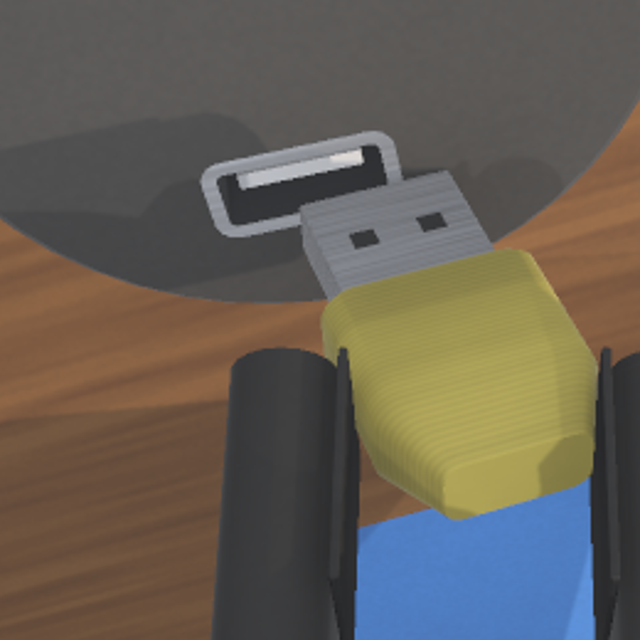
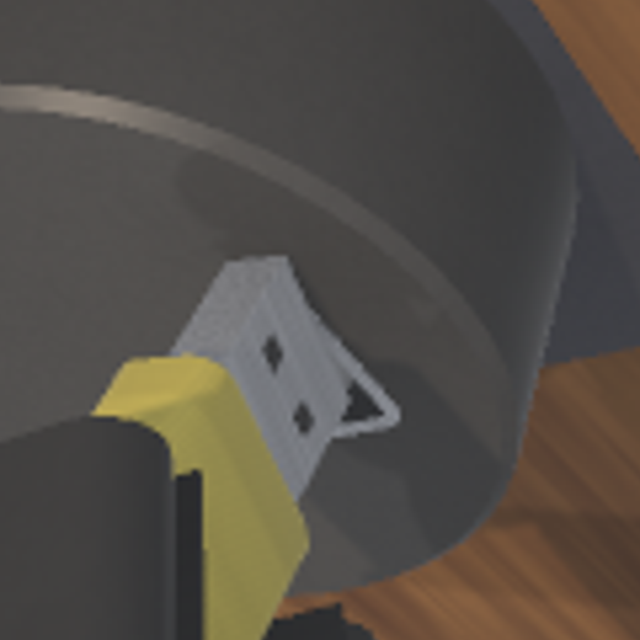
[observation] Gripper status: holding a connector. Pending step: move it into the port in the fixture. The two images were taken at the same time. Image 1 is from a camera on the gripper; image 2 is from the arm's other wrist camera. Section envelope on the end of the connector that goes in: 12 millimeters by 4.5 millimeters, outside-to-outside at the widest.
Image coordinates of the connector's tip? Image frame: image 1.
(375, 208)

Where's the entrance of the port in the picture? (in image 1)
(303, 185)

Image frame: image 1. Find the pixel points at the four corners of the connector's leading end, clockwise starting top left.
(298, 203), (447, 167), (448, 213), (303, 250)

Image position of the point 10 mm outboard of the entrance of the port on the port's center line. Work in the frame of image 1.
(314, 273)

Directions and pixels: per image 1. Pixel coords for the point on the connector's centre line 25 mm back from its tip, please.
(492, 427)

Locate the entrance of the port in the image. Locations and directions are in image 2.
(306, 366)

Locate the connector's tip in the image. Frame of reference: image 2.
(290, 331)

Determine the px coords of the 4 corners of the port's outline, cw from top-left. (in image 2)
(222, 316), (284, 300), (388, 415), (326, 427)

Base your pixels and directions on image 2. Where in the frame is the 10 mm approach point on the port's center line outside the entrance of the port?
(269, 488)

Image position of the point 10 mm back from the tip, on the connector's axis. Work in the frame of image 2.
(231, 434)

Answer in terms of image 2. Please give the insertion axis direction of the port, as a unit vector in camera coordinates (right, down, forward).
[0.27, -0.85, 0.45]

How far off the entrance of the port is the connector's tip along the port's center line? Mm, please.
1.5 mm

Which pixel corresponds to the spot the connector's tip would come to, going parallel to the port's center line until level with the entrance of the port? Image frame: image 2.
(295, 313)

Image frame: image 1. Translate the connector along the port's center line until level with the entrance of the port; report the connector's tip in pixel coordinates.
(373, 196)

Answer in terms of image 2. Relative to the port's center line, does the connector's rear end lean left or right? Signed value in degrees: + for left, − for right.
9

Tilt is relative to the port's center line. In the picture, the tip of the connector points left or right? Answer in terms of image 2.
right

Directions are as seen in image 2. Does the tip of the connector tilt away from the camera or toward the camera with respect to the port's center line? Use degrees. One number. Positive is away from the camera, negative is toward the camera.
9

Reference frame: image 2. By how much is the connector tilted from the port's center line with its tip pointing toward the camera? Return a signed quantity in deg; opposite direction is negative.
-9

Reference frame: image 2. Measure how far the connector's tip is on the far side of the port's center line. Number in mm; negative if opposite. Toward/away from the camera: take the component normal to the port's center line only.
-5.3

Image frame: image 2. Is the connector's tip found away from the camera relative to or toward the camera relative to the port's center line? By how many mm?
Toward, 5.3 mm

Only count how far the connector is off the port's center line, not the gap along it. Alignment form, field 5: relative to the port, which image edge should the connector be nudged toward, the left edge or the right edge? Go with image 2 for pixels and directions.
Right edge

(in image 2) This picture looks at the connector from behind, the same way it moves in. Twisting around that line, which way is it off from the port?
Clockwise.

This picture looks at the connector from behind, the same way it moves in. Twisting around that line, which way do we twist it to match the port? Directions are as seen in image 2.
Counterclockwise.
